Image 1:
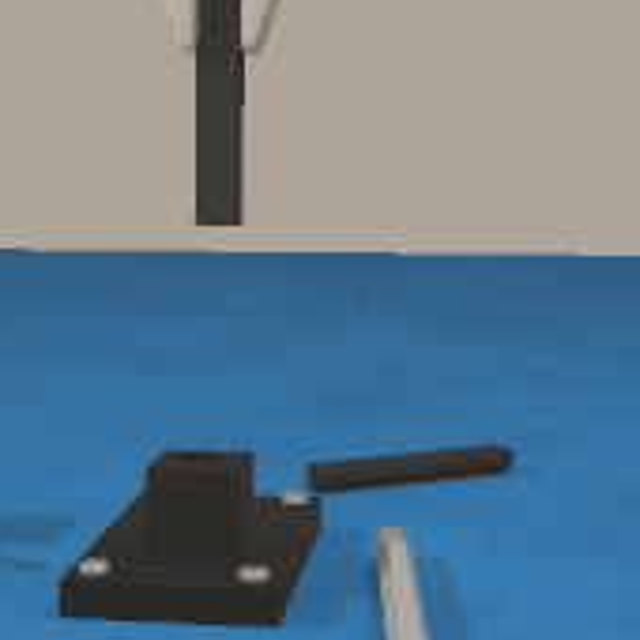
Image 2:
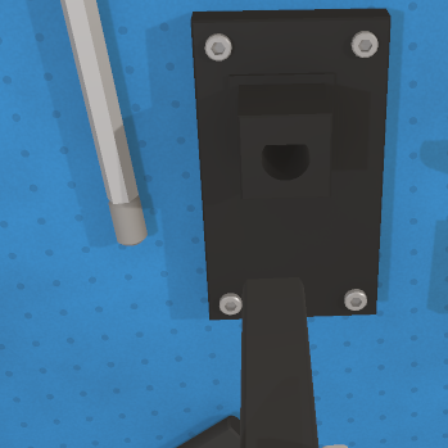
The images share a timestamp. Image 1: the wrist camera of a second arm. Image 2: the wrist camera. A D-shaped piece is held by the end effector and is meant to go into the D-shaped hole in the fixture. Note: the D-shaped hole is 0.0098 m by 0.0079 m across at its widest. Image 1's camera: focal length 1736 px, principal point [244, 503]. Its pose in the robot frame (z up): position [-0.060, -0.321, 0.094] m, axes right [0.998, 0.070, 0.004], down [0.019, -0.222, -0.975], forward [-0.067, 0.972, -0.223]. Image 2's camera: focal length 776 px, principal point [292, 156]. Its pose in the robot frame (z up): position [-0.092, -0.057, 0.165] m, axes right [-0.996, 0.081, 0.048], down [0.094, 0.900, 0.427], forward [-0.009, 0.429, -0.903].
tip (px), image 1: [218, 226]
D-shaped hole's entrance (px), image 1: [200, 459]
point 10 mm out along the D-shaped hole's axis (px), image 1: [200, 408]
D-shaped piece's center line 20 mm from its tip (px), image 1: [219, 117]
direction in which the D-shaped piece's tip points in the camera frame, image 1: [-0.02, 0.99, 0.16]
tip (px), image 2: [273, 289]
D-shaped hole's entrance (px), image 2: [285, 158]
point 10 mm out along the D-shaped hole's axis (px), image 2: [287, 181]
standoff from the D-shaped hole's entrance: 45.0 mm
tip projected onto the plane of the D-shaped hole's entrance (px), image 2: [267, 156]
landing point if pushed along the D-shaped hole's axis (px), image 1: [218, 460]
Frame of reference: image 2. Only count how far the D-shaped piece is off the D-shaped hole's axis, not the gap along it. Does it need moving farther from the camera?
Yes.
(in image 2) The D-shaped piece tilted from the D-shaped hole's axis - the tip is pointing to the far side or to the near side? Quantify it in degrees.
4° to the near side
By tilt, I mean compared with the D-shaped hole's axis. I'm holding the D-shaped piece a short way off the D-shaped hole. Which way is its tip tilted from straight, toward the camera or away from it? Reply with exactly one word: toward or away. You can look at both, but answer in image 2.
toward
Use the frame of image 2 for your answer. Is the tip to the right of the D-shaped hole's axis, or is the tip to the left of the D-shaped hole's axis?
left
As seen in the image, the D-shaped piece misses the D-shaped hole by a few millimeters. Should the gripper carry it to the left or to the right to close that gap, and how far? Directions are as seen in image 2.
To the right, 3.6 mm
